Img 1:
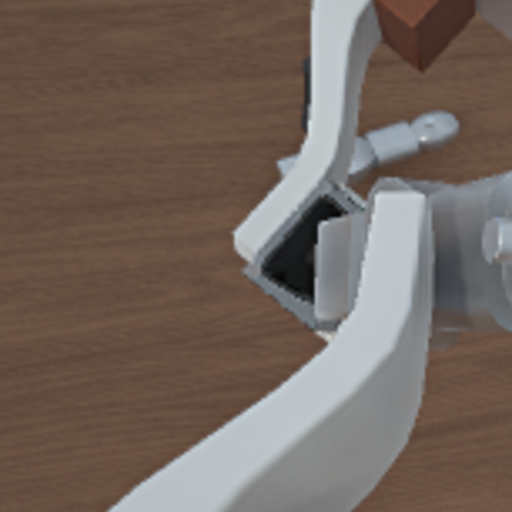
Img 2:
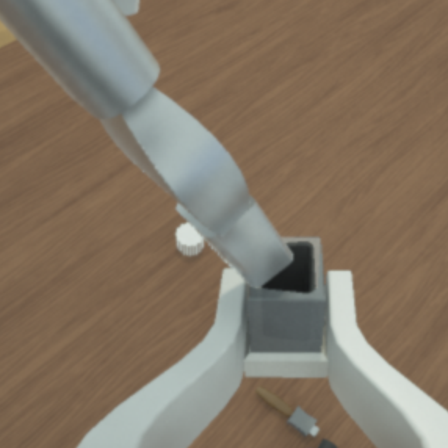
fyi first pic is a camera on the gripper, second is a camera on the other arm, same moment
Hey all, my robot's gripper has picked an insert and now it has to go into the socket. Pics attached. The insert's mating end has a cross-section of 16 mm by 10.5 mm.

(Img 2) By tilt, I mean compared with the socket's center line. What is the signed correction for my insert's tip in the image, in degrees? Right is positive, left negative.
-24°
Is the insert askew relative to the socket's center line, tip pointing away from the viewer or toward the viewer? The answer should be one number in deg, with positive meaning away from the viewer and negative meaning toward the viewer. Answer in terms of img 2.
+15
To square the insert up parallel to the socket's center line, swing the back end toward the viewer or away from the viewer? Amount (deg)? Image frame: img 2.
15° away
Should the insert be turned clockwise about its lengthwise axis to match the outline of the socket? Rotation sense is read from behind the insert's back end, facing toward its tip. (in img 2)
Yes
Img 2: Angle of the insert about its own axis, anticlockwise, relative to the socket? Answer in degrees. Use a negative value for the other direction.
+37
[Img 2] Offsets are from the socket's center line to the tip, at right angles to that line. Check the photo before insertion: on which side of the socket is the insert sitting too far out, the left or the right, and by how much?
The left, 6 mm
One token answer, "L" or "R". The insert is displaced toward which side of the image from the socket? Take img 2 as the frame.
L
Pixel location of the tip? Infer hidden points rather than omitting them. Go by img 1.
x=345, y=272
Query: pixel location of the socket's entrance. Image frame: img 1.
x=317, y=252
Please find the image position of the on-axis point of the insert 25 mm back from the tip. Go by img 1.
x=399, y=266
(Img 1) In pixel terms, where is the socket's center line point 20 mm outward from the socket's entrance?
x=289, y=237
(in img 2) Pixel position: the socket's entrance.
x=286, y=265
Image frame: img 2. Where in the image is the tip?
x=256, y=257
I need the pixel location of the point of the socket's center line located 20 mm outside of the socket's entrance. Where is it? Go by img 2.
x=287, y=181
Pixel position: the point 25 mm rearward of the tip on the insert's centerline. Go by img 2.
x=190, y=176
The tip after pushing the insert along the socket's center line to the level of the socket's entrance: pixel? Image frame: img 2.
x=256, y=267
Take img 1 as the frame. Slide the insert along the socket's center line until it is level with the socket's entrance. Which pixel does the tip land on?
x=348, y=273
